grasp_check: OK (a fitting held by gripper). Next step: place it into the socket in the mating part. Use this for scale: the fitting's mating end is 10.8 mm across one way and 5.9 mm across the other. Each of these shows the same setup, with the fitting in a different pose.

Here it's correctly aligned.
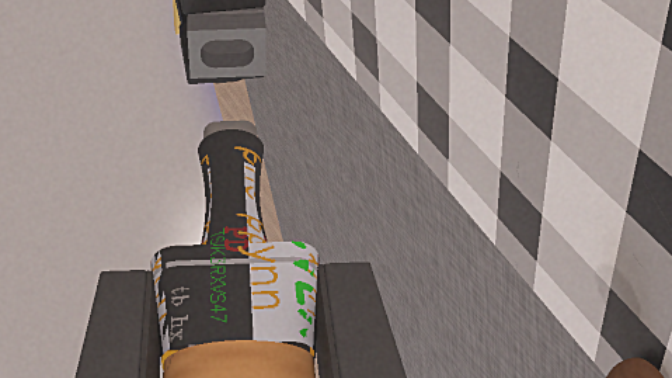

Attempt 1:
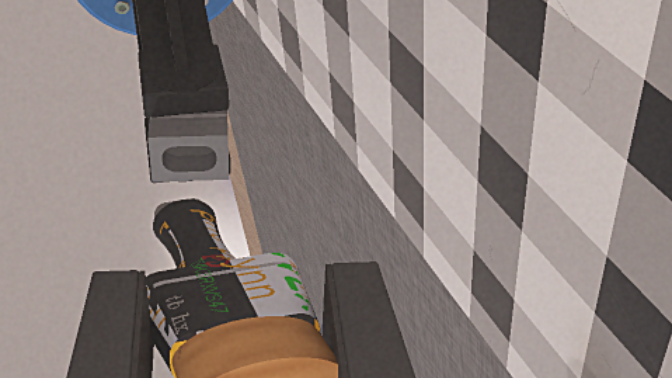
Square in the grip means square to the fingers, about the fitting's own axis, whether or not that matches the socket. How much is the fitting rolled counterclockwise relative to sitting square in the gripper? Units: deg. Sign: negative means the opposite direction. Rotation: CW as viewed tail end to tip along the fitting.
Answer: 2

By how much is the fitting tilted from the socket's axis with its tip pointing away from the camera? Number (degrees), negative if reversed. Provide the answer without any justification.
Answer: 22

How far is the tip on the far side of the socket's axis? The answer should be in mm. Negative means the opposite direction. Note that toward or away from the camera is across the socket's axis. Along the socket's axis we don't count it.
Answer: 0.2

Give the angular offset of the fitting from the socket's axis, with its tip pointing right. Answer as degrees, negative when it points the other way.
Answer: -11
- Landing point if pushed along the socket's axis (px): (181, 159)
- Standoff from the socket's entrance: 17.8 mm

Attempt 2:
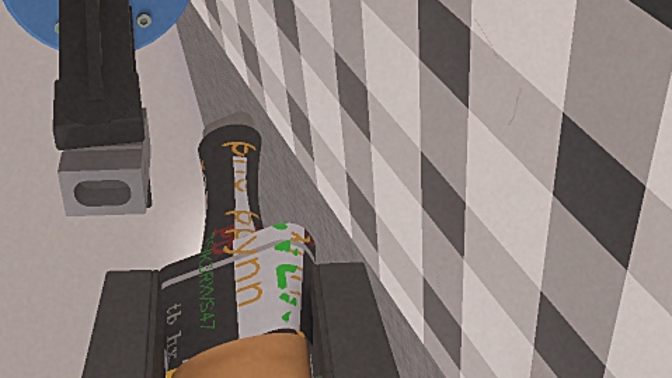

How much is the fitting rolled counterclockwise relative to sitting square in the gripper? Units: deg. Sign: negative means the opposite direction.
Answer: 25

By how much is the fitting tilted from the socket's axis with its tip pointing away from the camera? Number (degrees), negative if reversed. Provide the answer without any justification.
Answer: -1

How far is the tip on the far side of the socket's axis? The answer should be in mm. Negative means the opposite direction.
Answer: -21.4

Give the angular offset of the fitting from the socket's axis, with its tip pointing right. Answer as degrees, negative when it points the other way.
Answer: 0
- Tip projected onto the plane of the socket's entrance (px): (228, 120)
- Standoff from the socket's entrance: 2.3 mm

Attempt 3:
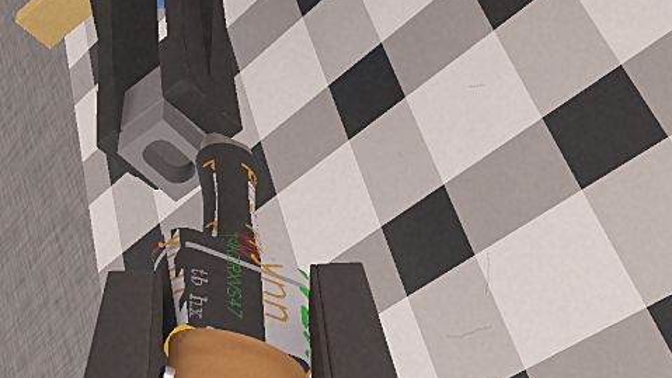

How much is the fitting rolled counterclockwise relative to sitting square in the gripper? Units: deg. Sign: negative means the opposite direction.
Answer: -29

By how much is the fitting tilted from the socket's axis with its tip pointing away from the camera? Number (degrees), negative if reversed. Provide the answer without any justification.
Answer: 4

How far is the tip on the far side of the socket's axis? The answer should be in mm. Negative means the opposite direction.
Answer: -3.8

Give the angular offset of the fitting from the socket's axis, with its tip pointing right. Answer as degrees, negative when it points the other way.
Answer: -1
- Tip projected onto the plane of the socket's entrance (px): (225, 148)
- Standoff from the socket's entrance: 0.4 mm

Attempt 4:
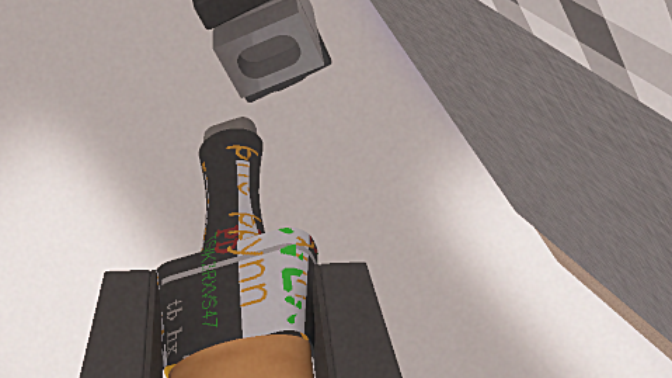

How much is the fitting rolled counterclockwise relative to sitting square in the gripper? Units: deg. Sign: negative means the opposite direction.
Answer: 19

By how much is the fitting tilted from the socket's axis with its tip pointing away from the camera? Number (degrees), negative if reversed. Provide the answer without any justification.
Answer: 0

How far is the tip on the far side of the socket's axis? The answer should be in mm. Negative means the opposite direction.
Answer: 16.6

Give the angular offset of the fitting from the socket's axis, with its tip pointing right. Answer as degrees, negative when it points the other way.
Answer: 0
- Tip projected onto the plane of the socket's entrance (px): (230, 129)
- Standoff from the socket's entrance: 0.8 mm
